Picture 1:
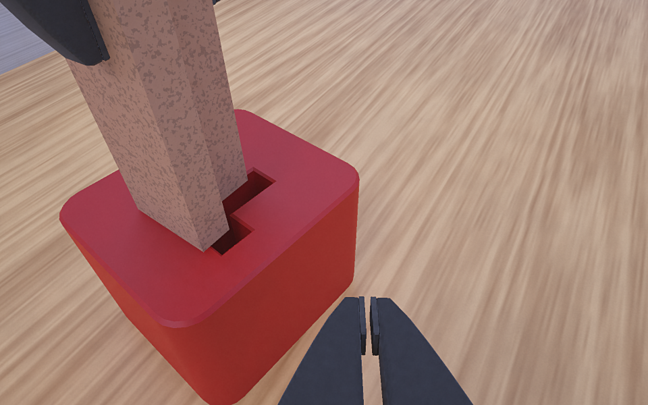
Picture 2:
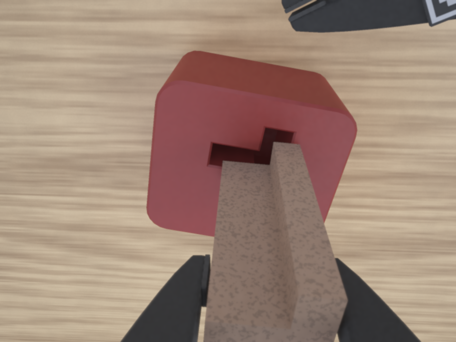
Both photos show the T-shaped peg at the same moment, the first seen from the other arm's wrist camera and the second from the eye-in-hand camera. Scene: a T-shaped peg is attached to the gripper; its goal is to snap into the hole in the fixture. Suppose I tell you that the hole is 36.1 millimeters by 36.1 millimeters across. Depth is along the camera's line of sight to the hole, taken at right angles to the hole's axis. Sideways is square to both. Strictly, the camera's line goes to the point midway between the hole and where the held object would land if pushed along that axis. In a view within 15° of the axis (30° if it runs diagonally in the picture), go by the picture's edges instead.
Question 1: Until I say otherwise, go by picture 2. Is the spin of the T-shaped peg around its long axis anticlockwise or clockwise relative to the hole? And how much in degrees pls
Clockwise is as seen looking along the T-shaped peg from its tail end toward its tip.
Anticlockwise, 5°

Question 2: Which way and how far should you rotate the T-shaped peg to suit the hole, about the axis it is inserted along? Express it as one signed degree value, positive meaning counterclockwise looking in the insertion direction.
-5°

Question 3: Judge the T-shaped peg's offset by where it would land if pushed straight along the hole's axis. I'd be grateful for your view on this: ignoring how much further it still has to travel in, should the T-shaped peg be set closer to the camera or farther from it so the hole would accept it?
closer

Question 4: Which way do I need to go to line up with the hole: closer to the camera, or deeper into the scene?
Closer to the camera.

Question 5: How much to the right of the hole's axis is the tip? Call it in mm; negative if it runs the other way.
4.6

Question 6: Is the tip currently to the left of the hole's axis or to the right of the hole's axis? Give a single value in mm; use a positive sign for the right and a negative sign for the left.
4.6

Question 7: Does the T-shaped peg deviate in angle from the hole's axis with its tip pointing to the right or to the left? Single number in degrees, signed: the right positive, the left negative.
0

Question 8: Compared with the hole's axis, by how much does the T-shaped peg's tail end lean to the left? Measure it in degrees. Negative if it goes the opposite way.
0
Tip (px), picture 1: [205, 200]
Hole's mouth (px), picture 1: [228, 199]
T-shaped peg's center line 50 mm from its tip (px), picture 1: [168, 78]
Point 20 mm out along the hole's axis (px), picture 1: [217, 158]
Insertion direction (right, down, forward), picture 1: [0.02, 0.70, 0.71]
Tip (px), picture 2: [257, 173]
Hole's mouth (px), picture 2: [247, 161]
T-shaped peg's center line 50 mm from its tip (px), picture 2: [261, 239]
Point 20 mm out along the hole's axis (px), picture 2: [248, 182]
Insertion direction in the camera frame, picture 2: [0.05, -0.48, 0.88]
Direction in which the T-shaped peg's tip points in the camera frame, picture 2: [0.05, -0.48, 0.88]
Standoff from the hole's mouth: 0.6 mm
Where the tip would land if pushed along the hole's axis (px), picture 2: [257, 173]
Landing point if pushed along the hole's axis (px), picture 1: [206, 201]
